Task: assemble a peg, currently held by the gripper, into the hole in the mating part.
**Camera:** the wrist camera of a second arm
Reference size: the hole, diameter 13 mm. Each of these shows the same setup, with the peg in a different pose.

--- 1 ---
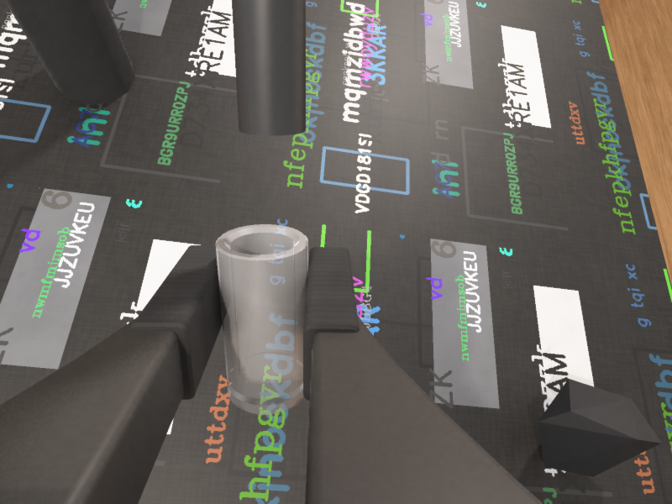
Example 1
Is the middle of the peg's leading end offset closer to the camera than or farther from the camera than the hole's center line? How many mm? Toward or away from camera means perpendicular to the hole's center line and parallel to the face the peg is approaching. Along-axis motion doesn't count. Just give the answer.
Farther, 0.7 mm
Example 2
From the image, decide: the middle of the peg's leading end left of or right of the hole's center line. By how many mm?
Right, 2.6 mm
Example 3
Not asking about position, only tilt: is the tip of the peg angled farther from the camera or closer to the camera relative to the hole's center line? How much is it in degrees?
0°
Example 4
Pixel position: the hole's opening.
(262, 239)

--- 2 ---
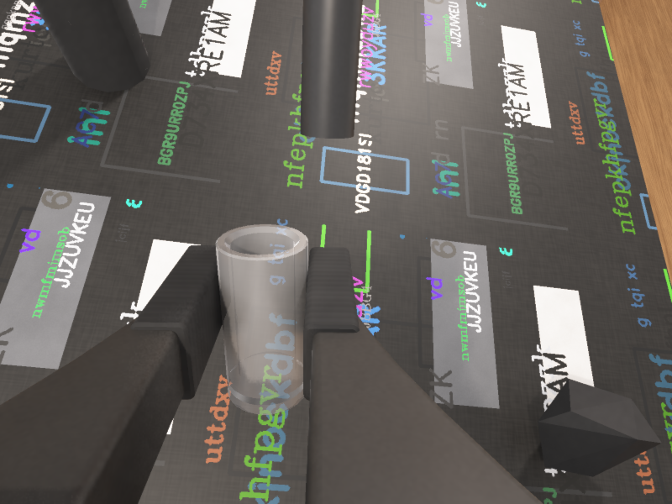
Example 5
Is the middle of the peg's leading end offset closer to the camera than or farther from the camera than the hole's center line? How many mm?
Farther, 19.7 mm
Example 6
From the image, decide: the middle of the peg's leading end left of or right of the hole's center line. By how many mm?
Right, 13.9 mm
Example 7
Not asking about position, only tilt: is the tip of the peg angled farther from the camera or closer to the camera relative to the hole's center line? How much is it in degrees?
Closer, 1°
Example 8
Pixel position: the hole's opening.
(262, 239)

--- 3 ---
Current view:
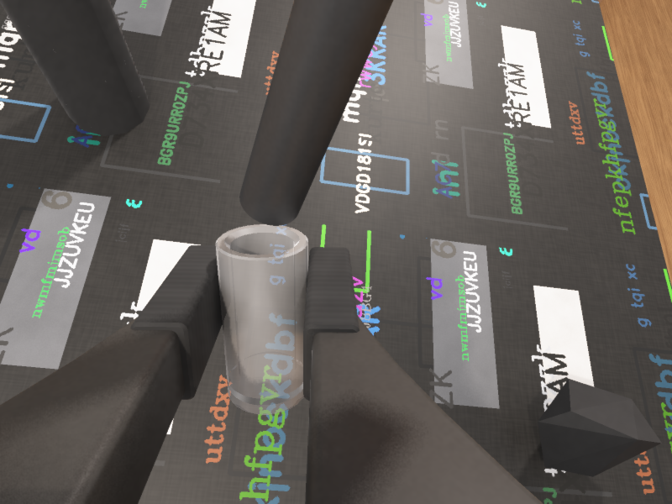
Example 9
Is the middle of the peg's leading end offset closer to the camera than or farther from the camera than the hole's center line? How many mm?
Farther, 2.0 mm
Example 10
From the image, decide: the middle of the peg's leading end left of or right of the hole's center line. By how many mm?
Right, 1.8 mm
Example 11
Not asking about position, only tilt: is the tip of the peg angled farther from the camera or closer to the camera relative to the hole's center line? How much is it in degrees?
Farther, 31°
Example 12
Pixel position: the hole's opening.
(262, 239)

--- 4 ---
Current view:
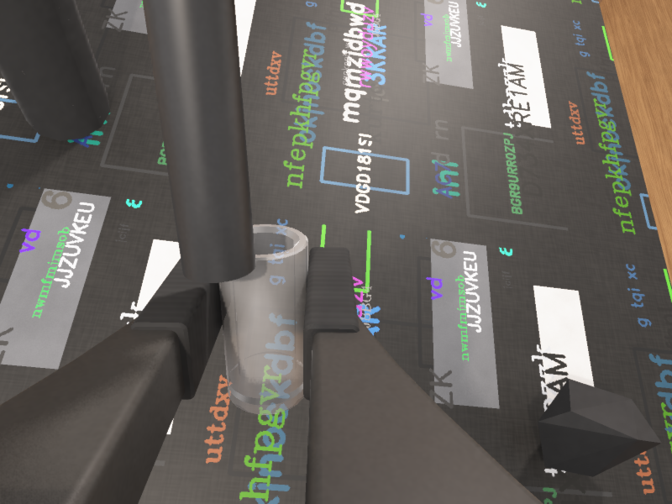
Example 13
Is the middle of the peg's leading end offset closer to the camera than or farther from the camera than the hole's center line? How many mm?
Closer, 13.5 mm
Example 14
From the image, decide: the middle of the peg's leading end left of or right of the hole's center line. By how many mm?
Left, 8.0 mm
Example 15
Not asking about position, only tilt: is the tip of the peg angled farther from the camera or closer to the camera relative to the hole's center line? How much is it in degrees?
Closer, 2°
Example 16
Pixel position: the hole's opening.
(262, 239)

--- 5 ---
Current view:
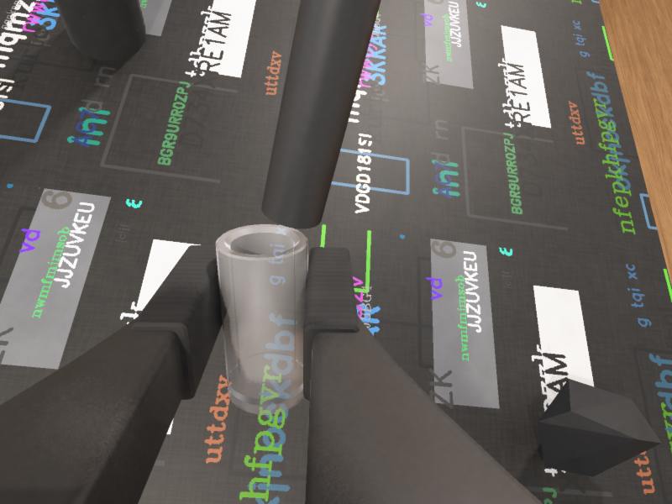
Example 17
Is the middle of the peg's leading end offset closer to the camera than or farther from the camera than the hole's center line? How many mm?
Farther, 0.6 mm
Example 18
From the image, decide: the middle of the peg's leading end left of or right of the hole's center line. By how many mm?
Right, 6.0 mm
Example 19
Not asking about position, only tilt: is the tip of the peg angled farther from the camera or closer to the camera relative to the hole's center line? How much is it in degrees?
Farther, 10°
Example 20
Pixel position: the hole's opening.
(262, 239)

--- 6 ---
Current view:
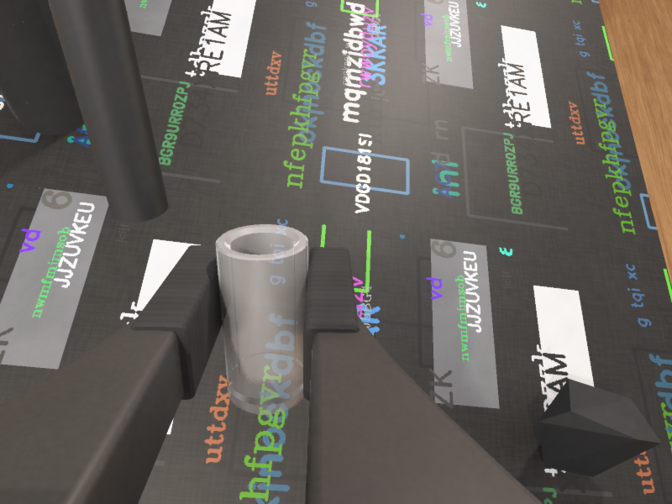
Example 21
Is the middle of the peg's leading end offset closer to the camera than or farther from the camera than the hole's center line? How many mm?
Farther, 21.6 mm
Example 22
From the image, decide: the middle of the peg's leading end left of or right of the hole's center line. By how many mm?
Left, 24.3 mm
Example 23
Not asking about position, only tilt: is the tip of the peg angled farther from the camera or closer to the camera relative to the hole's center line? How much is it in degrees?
Farther, 9°
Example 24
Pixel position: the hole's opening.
(262, 239)

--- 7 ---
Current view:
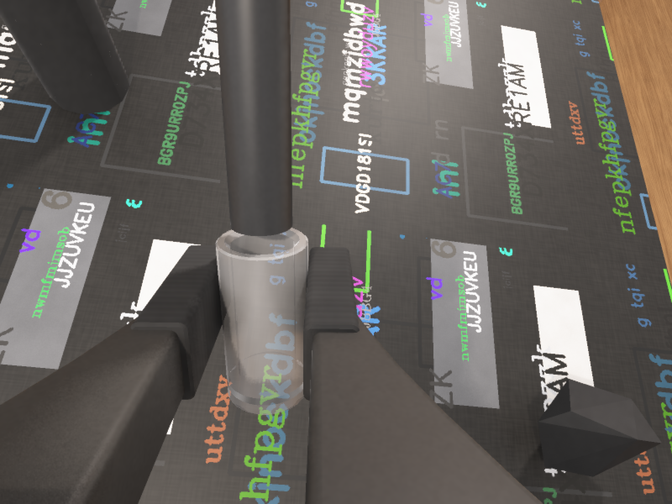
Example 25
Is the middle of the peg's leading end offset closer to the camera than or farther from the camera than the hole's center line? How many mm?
0.0 mm
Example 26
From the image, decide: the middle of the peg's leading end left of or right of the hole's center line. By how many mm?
0.0 mm
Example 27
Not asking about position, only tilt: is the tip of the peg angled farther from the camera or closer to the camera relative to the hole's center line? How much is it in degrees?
0°
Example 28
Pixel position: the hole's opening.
(262, 239)

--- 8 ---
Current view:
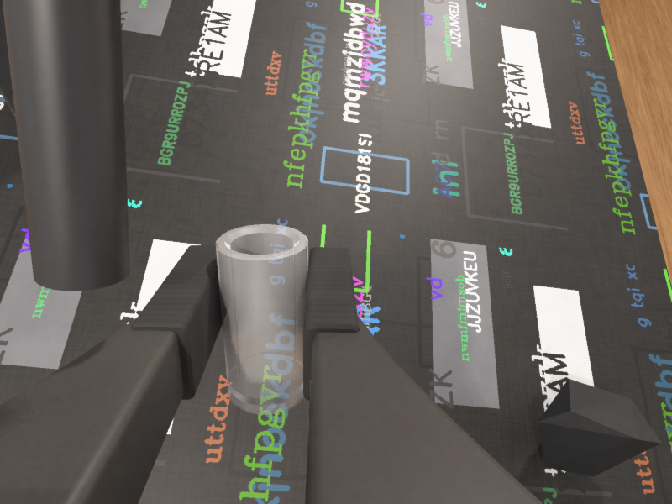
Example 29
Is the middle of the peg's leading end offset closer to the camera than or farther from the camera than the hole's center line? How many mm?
Closer, 18.2 mm
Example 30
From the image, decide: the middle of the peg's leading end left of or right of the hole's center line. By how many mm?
Left, 29.1 mm
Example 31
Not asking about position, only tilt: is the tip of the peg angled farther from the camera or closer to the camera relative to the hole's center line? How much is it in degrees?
Closer, 2°
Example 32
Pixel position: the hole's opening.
(262, 239)
